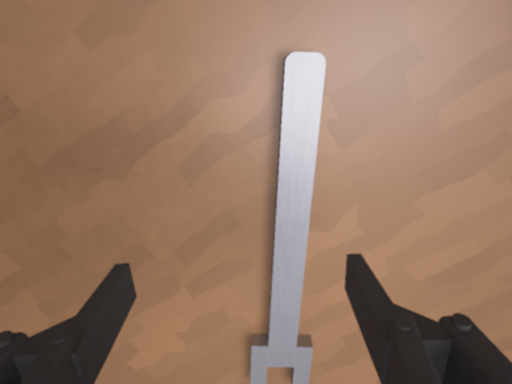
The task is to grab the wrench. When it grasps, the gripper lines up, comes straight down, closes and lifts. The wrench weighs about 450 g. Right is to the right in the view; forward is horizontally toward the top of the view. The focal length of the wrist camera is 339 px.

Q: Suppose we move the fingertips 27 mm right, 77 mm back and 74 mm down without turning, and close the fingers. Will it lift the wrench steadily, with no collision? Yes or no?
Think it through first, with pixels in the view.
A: Open fingertips: [227, 305] and [347, 300]
Their height above the table: 7 mm
Way in: clear.
The fingers overlap it by 4 mm from their tips.
Width at the pads: 19 mm
Once gripped, the pads press on it head-on.
Weight: about 450 g
Center of mass: [287, 268], 27 mm horizontally from the middle of where it's gripped
The pads can hold that.
Answer: Yes

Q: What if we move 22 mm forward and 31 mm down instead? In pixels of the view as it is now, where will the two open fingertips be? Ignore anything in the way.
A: [149, 193] and [333, 185]

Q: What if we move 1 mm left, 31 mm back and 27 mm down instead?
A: [158, 296] and [322, 290]

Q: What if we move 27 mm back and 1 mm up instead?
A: [141, 337] and [339, 329]

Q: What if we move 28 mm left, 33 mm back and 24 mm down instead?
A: [102, 304] and [267, 297]

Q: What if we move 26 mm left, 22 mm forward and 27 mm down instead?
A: [85, 197] and [272, 189]

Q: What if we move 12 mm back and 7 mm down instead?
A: [143, 294] and [338, 287]
